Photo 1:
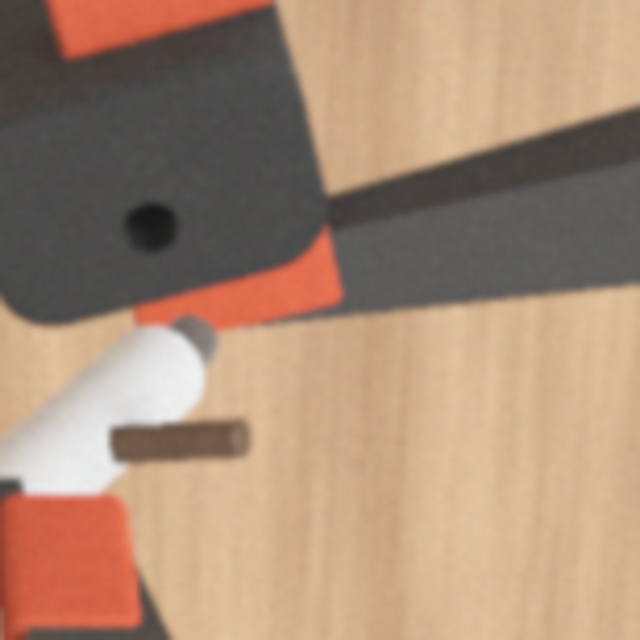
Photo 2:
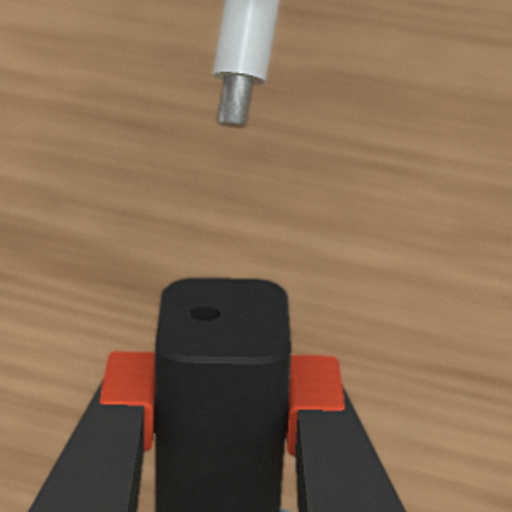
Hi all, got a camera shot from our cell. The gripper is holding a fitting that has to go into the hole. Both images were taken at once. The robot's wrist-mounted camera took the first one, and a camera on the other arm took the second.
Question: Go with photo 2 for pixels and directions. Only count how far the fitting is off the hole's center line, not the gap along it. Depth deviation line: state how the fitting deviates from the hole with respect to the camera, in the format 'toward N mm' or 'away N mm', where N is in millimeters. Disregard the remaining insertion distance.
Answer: toward 1.9 mm
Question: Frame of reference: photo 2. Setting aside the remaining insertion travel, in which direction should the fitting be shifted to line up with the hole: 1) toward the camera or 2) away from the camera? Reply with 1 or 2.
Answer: 2
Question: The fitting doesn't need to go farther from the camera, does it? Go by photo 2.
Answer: Yes, it does.
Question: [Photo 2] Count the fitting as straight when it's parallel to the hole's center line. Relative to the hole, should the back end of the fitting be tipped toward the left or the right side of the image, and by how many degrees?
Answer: Toward the left side, 8 degrees
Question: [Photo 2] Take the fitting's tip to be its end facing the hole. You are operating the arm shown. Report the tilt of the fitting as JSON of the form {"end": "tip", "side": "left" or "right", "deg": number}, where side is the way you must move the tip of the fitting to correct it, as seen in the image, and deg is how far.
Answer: {"end": "tip", "side": "right", "deg": 8}
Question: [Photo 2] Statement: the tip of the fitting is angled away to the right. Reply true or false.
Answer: false
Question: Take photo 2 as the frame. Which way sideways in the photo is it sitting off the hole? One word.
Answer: right
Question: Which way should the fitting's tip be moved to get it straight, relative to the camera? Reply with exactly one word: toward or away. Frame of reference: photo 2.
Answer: away
